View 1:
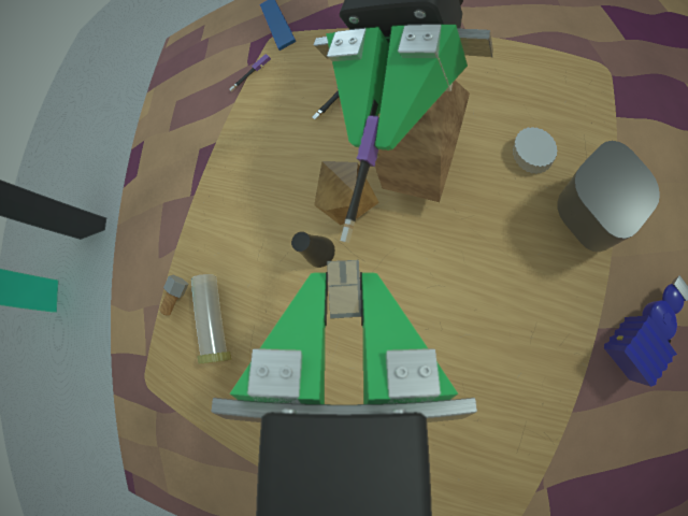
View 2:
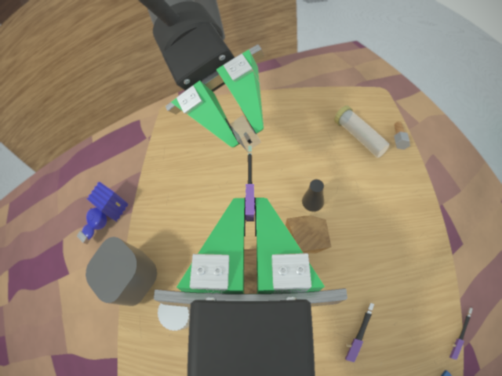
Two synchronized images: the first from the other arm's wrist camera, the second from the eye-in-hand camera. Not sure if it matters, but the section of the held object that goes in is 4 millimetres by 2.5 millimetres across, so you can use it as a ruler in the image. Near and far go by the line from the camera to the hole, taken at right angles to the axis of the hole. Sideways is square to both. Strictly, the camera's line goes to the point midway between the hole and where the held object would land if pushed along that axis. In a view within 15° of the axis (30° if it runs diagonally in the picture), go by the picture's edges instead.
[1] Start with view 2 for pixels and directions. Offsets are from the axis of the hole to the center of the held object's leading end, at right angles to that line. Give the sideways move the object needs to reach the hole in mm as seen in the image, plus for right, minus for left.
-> +1.8 mm
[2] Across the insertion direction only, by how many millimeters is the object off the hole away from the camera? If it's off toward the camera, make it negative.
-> -1.9 mm
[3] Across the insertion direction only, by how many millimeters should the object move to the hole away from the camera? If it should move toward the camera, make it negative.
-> +1.9 mm
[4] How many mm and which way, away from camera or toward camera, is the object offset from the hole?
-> 1.9 mm toward the camera.
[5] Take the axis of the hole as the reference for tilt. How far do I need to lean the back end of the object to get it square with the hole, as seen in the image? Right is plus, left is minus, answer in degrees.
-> 18.1°
